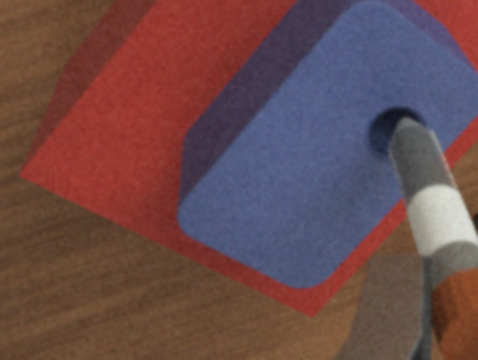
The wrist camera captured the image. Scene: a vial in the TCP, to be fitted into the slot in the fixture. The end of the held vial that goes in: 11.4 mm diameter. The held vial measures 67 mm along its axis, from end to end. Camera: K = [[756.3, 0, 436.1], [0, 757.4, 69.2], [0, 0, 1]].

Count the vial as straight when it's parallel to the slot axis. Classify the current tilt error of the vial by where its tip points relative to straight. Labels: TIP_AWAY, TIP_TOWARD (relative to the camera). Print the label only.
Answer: TIP_TOWARD
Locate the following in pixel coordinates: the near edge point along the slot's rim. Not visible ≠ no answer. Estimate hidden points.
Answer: [386, 113]
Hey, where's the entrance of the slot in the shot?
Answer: [396, 135]
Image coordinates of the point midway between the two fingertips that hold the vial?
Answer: [472, 283]
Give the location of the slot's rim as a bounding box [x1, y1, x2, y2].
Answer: [369, 110, 422, 158]
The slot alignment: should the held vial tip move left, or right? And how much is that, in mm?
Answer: Left, 3 mm
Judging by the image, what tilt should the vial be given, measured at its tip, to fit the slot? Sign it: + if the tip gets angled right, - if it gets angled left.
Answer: -2°
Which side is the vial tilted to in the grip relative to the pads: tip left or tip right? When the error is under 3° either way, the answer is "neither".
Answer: Left
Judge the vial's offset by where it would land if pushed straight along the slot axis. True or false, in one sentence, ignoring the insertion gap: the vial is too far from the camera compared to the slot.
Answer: False, it is not too far from the camera.
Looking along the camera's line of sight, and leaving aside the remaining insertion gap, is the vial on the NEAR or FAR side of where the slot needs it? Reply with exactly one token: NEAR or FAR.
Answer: NEAR
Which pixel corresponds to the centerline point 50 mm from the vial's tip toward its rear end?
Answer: [455, 265]
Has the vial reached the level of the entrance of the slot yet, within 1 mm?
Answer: Yes
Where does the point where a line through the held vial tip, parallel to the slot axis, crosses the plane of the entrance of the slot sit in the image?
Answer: [404, 122]
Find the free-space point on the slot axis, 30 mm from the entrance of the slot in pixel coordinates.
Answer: [426, 207]
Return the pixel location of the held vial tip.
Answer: [404, 122]
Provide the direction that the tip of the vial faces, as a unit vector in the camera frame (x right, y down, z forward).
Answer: [-0.22, -0.46, 0.86]
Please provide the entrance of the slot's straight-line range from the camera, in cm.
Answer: 18.4 cm
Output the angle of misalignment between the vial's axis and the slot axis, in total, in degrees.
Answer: 3°
